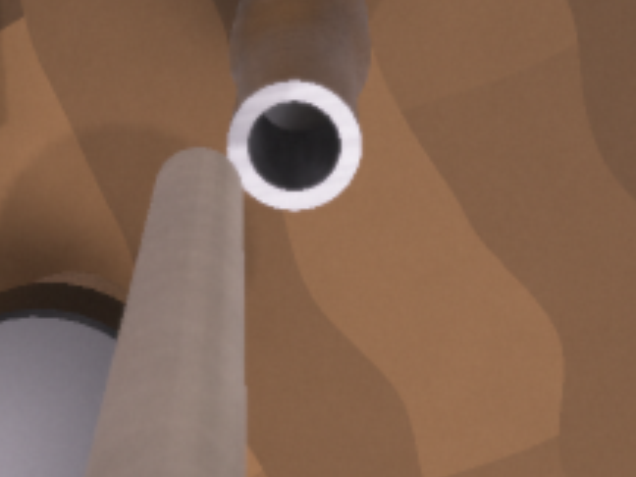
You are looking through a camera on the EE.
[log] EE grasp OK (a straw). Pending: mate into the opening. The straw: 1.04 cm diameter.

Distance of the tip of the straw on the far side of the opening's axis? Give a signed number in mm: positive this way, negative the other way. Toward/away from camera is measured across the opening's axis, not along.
4
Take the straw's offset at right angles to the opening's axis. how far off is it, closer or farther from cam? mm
farther, 4 mm
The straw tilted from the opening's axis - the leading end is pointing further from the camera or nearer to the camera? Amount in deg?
5 degrees further
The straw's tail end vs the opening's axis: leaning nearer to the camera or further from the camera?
nearer
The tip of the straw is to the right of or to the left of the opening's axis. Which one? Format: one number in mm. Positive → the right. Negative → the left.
-11
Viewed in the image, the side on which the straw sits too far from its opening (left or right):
Left
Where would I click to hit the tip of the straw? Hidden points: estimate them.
(199, 190)
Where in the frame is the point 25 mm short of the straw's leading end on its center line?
(193, 238)
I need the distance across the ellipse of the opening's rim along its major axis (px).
94
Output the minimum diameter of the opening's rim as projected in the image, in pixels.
90
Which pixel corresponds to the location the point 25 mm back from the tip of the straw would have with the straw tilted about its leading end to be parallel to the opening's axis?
(182, 258)
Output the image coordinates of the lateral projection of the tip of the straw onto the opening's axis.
(292, 171)
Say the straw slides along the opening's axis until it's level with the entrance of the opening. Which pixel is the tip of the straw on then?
(205, 164)
